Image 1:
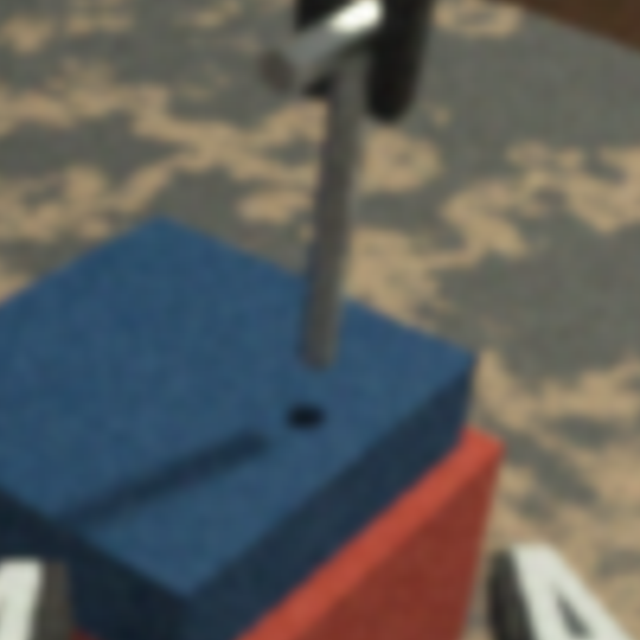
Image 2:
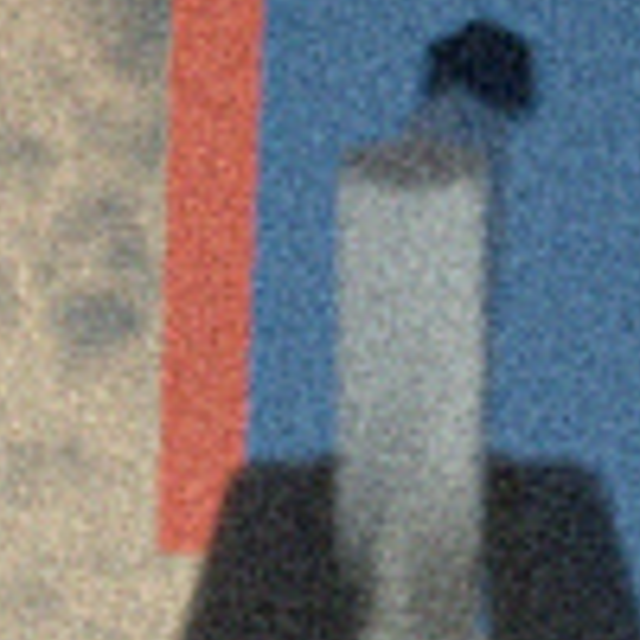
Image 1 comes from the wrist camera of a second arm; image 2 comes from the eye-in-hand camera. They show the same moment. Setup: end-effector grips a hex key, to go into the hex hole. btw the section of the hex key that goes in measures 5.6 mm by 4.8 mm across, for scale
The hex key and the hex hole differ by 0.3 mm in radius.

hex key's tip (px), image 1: [314, 360]
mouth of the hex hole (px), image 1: [302, 415]
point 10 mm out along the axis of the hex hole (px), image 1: [308, 356]
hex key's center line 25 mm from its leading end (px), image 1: [336, 203]
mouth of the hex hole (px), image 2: [482, 77]
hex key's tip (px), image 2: [457, 142]
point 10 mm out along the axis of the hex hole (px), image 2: [485, 153]
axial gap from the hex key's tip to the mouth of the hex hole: 10.3 mm
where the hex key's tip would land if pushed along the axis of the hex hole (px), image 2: [455, 63]
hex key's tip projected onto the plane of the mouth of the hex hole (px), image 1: [307, 421]
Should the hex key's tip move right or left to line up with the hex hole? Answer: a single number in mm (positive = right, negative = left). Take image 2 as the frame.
+1.3
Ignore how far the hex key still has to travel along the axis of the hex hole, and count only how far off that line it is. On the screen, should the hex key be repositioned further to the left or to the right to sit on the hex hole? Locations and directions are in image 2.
It should be repositioned further to the right.
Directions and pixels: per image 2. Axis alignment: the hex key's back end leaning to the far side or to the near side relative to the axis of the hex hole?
near side
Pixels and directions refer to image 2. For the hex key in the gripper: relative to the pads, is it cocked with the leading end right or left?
right
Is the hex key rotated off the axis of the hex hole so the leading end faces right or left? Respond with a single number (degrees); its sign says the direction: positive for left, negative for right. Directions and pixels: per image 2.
-2
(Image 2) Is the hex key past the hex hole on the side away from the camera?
No
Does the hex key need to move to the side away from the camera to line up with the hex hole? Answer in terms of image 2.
Yes
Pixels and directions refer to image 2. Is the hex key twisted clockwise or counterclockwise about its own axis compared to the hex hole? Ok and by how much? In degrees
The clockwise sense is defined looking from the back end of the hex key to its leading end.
3° counterclockwise
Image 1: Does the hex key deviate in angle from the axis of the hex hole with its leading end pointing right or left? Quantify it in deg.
1° left
